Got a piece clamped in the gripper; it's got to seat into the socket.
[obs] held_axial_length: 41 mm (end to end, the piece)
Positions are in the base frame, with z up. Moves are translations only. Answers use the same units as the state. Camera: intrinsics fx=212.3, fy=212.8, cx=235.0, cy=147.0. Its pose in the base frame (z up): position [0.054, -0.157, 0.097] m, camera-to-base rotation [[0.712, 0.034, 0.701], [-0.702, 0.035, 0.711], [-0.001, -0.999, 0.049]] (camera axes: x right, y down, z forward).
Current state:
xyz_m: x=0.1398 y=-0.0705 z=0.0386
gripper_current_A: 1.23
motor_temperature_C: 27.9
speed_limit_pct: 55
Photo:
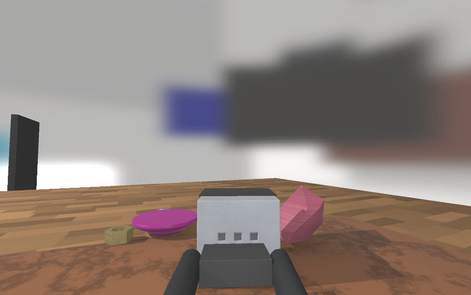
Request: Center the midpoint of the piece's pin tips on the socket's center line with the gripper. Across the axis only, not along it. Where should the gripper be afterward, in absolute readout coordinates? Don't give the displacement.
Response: x=0.1425 y=-0.0730 z=0.0406
